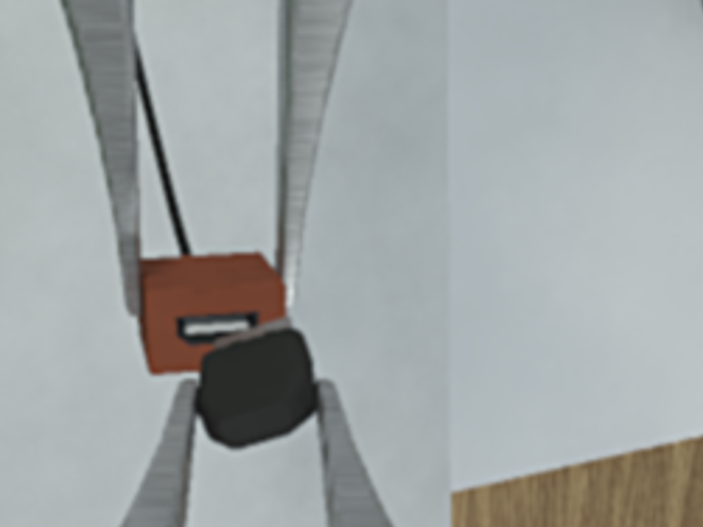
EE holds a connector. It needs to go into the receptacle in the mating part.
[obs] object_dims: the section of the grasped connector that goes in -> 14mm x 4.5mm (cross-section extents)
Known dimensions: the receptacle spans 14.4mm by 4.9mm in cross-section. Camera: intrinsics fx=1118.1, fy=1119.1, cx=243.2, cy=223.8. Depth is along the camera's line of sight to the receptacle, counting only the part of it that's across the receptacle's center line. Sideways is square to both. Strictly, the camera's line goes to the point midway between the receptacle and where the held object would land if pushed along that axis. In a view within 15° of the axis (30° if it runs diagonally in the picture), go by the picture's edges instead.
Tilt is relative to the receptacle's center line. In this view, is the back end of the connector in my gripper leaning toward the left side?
Yes
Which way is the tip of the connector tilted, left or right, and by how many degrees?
Right, 13.0 degrees
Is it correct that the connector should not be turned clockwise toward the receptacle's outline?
No
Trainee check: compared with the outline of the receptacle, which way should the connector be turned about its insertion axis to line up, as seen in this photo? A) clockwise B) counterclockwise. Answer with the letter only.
A
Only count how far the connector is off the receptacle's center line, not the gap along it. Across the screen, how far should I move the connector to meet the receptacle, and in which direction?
5.5 mm to the left
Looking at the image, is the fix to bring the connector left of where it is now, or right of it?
The fix is to bring it left.
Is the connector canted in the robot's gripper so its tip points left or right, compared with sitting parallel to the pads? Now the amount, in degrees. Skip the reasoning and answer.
0.0°
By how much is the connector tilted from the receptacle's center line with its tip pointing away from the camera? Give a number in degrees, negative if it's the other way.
-3.3
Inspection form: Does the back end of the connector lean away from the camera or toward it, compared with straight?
The back end leans 3.3° away from the camera.
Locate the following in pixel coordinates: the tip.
[256, 337]
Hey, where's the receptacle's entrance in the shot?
[217, 329]
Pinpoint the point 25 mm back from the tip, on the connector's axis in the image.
[256, 410]
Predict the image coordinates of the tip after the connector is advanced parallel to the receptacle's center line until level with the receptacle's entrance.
[250, 326]
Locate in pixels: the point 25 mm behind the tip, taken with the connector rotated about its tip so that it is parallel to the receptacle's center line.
[285, 388]
